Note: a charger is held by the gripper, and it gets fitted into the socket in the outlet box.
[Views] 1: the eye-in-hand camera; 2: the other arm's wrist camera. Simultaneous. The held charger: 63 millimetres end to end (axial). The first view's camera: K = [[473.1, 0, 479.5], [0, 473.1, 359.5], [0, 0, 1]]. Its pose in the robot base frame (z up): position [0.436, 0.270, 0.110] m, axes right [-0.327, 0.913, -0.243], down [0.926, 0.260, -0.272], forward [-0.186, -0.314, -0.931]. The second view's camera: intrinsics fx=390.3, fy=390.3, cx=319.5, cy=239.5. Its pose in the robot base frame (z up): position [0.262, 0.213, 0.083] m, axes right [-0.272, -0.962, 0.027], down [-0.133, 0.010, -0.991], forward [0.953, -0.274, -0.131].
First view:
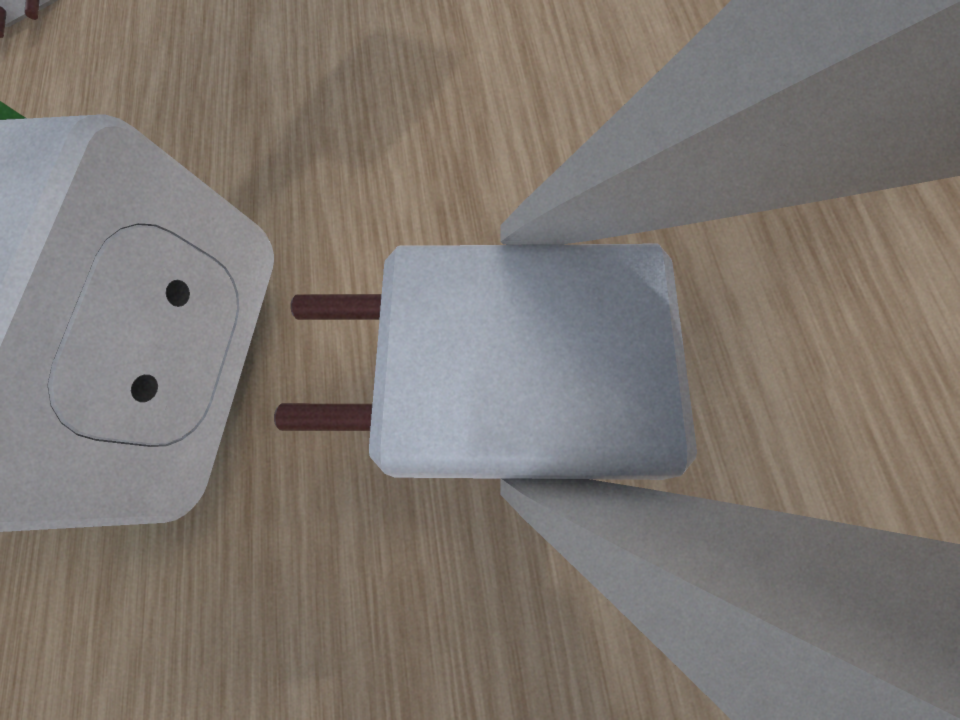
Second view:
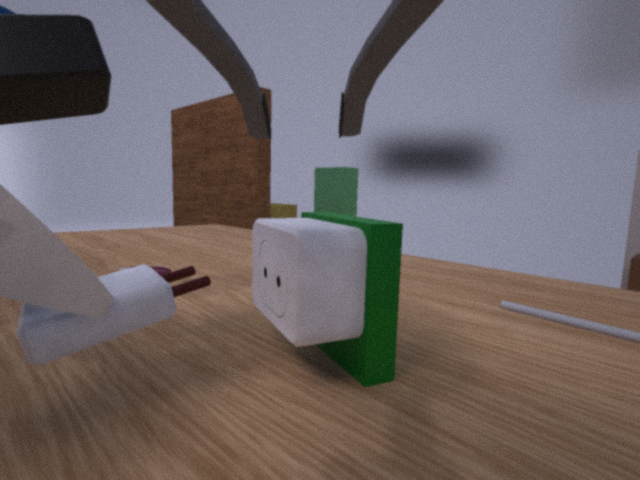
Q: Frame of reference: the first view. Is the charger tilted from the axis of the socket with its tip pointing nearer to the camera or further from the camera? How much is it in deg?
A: Nearer, 14°
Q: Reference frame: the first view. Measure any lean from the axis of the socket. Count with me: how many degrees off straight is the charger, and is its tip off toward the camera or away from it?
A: 14 degrees, toward the camera.
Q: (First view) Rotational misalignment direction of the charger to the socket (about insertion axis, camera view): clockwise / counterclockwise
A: clockwise
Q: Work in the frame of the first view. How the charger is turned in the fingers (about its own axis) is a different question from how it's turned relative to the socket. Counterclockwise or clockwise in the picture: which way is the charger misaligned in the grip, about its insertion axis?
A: clockwise
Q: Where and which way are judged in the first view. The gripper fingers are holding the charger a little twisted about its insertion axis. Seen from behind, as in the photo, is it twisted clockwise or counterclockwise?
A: Clockwise
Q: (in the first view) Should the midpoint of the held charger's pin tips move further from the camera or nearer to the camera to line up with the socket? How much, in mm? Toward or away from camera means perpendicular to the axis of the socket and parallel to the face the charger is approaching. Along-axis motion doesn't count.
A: Further, 3 mm
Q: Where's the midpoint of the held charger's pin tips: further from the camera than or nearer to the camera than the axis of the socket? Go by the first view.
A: Nearer
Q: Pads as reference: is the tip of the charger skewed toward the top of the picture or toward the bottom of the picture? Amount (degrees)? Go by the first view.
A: 0°
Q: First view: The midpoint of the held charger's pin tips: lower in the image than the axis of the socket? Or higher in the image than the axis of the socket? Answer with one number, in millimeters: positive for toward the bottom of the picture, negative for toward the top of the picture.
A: 1
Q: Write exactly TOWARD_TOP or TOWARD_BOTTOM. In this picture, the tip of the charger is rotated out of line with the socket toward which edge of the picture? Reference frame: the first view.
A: TOWARD_BOTTOM
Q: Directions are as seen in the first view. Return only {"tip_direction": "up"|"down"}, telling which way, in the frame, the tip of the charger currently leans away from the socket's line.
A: {"tip_direction": "down"}
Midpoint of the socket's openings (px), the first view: [161, 339]
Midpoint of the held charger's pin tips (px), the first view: [287, 359]
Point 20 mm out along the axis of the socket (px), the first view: [248, 350]
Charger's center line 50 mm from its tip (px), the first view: [592, 359]
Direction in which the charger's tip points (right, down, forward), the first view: [-1.00, 0.00, 0.03]
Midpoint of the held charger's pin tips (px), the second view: [201, 274]
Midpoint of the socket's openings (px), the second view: [271, 276]
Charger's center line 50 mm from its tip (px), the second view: [66, 317]
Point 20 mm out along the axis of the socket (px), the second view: [227, 280]
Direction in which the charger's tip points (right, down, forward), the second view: [0.81, -0.26, 0.53]
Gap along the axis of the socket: 31 mm
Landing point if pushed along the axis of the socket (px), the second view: [270, 270]
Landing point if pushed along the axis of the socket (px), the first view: [145, 342]
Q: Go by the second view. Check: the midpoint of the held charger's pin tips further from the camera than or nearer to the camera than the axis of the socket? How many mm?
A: Further, 1 mm
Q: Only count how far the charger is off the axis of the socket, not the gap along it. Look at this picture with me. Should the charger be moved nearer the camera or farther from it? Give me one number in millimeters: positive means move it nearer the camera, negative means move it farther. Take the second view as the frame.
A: +1 mm
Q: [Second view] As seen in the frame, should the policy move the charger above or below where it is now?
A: Below
